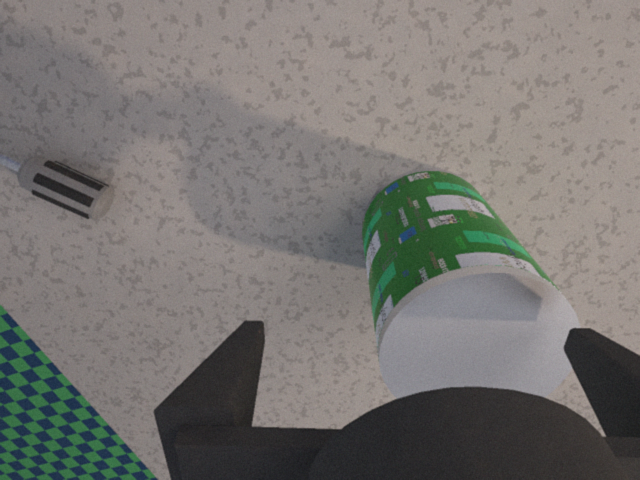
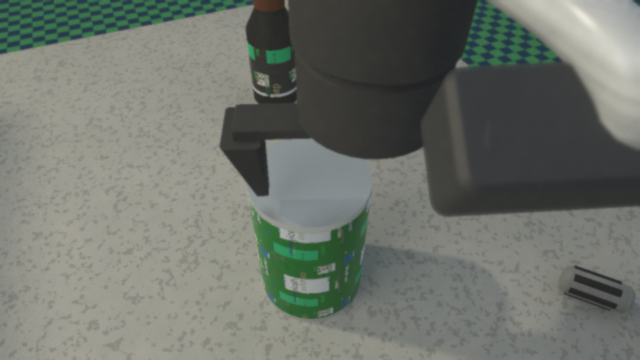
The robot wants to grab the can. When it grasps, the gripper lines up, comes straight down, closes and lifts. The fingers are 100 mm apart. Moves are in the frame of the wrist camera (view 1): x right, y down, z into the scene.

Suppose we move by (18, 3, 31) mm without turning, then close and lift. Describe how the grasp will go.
It's held firmly, and lifts cleanly.

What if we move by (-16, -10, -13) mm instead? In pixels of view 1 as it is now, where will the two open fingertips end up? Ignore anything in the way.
(207, 309) and (540, 316)

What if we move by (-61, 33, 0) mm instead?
(83, 429) and (382, 437)

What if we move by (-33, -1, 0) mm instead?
(166, 329) and (467, 336)
